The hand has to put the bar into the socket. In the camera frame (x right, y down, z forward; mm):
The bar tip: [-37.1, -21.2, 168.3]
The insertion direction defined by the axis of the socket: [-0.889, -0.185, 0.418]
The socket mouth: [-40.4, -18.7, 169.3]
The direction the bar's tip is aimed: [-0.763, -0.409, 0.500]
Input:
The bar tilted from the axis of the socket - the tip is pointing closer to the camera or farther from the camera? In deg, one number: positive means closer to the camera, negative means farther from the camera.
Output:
-7.6

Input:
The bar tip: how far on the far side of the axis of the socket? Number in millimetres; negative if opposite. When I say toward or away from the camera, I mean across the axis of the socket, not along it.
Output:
+1

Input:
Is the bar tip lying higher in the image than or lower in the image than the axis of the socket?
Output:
Higher

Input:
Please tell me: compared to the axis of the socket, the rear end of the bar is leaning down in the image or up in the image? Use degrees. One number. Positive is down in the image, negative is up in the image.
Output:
+13.6
